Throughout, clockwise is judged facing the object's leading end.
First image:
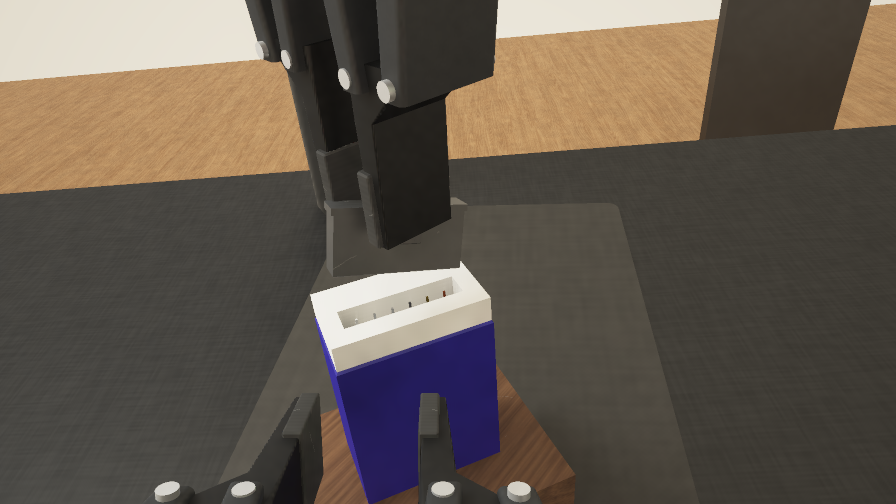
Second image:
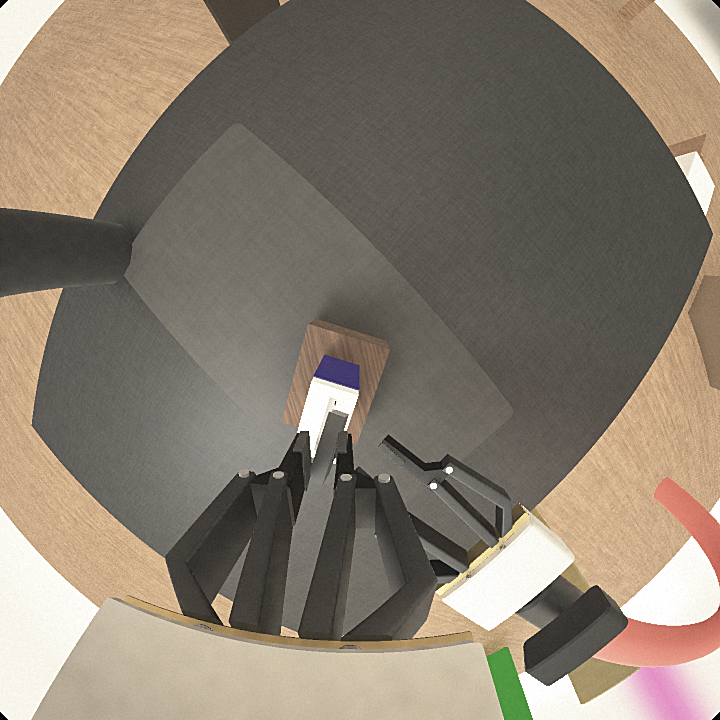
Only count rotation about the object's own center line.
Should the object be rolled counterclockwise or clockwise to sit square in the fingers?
Clockwise
